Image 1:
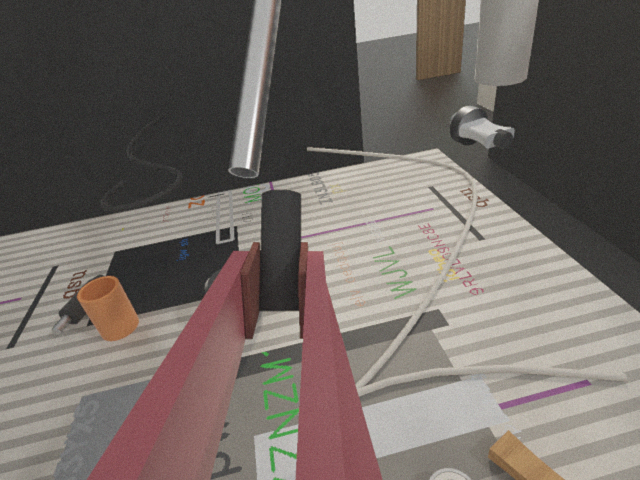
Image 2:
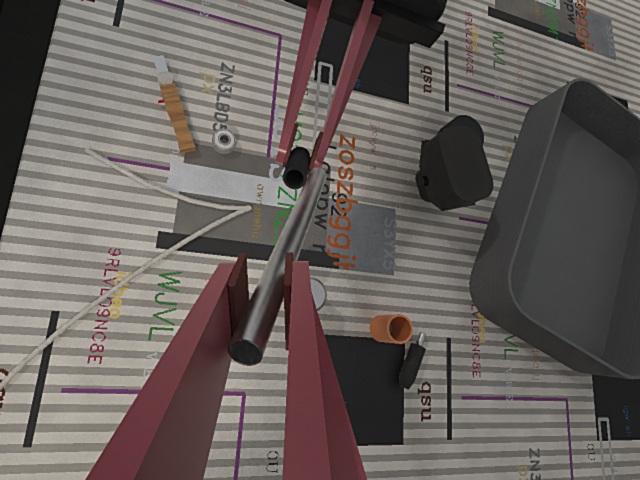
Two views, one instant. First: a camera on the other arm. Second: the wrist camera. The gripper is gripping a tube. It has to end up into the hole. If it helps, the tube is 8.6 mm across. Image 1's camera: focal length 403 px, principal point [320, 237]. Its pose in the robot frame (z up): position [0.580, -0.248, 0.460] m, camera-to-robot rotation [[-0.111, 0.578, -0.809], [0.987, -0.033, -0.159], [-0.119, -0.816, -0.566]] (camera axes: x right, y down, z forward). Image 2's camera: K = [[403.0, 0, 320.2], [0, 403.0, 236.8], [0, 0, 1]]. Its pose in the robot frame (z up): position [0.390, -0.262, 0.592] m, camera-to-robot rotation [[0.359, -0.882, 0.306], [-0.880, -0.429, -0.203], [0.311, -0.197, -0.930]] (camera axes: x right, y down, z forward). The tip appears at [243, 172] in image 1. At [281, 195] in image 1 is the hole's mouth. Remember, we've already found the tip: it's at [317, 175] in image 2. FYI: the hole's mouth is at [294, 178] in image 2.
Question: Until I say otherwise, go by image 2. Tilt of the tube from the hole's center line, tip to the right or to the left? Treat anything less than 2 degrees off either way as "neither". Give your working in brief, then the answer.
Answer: Tip at [317, 175]
50 mm back along its center line: [299, 220]
If it were straight, that would be at [312, 221]
The difference has a component of 12.7 px to the left
At about 2.58 px/mm, that's 12.7 / 2.58 = 4.9 mm
Its rear end leans asin(4.9 / 50) = 6° that way, so its tip points to the right
Final answer: right
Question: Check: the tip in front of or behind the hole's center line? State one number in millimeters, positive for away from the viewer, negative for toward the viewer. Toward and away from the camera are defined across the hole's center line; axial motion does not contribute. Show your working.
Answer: Image 2: tip at [317, 175], hole at [294, 178]
Image 1: tip at [243, 172], hole at [281, 195]
Let g be the gap along the axis, d the offset away from image 2's camera, and s the offset to the right in image 2
s ≈ 11.3 mm
In image 2 it looks -4.4 mm out along the axis: 0.37 g + 0.93 d - 0.07 s = -4.4
In image 1 it looks 6.3 mm out along the axis: 0.96 g - 0.28 d + 0.01 s = 6.3
Solving: g = 4.8 mm, d = -5.8 mm
Final answer: -5.8
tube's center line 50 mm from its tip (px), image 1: [264, 22]
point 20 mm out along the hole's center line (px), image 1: [282, 133]
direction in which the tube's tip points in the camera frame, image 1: [-0.09, 0.97, -0.20]
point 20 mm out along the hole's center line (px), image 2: [290, 193]
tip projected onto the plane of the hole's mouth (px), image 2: [318, 172]
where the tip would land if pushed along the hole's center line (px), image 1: [242, 188]
